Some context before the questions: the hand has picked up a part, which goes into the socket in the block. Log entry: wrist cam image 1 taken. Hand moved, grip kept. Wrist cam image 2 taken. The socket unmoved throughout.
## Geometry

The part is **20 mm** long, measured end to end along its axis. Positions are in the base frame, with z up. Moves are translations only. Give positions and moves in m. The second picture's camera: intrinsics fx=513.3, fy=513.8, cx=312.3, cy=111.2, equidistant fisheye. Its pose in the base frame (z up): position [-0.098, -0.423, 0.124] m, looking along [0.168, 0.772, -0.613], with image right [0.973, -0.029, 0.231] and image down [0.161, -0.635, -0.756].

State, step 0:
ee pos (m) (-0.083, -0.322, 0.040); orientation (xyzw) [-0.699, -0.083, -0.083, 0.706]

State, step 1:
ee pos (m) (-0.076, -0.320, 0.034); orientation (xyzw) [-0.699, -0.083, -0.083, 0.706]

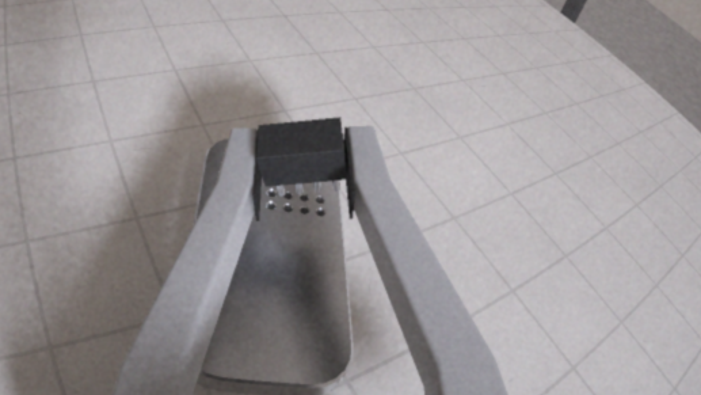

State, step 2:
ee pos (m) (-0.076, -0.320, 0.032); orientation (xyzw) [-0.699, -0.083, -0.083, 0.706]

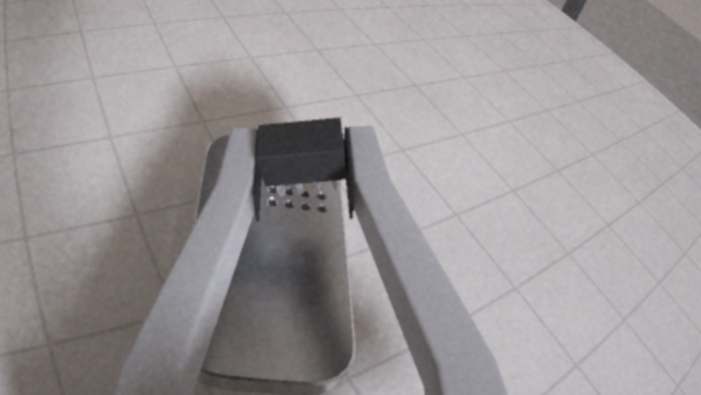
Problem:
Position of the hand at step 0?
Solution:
(-0.083, -0.322, 0.040)
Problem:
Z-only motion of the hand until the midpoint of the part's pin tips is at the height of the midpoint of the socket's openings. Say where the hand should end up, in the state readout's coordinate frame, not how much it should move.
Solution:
(-0.076, -0.320, 0.018)
